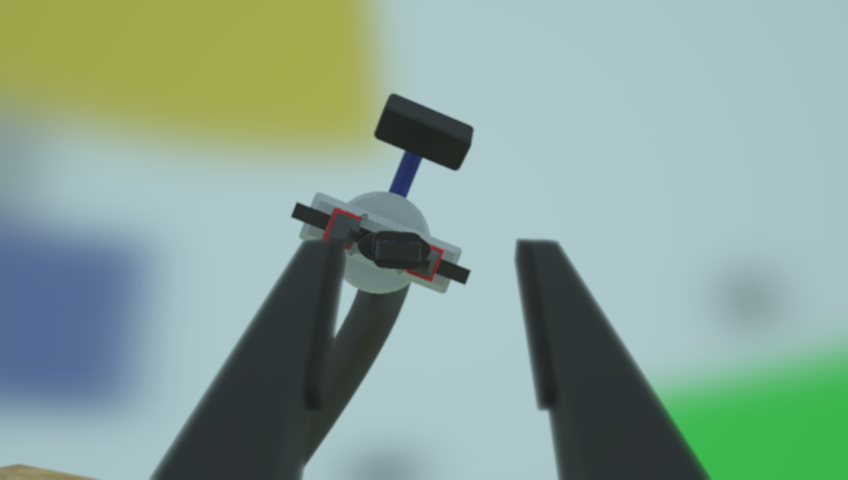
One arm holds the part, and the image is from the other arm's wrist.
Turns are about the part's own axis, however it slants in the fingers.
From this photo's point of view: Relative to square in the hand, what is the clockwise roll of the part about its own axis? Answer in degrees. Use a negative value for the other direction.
-18
